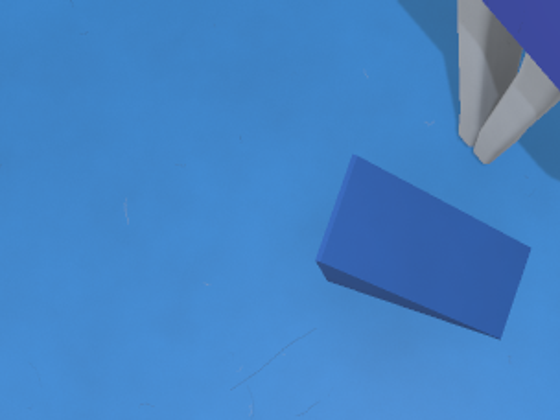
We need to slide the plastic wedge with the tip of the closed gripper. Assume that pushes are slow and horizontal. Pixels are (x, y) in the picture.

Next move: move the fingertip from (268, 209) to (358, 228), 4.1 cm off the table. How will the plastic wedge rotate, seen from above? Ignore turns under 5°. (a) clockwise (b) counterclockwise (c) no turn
c
